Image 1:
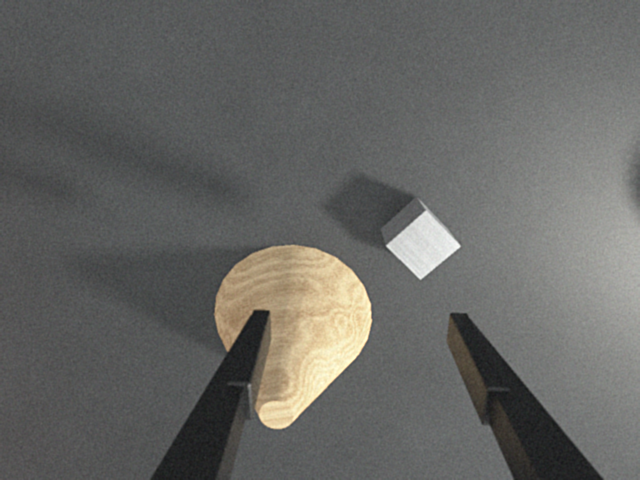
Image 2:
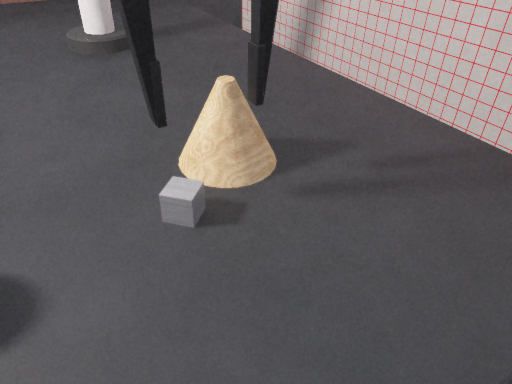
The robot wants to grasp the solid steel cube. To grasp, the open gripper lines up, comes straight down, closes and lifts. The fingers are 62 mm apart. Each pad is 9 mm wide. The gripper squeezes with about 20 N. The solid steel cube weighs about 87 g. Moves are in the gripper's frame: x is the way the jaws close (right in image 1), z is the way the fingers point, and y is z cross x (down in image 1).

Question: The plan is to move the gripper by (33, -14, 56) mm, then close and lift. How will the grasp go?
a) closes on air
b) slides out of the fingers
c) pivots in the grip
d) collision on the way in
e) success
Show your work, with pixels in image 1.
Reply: Open fingertips: (356, 234) and (492, 236)
Their height above the table: 7 mm
Way in: clear.
The fingers overlap it by 15 mm from their tips.
Width at the pads: 31 mm
Once gripped, the pads press on it head-on.
Weight: about 87 g
Center of mass: (418, 237), 1 mm horizontally from the middle of where it's gripped
The pads can hold that.
Answer: e

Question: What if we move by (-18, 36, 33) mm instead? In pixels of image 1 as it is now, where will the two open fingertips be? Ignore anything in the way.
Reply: (244, 354) and (381, 357)

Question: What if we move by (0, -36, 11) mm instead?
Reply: (271, 218) and (450, 220)
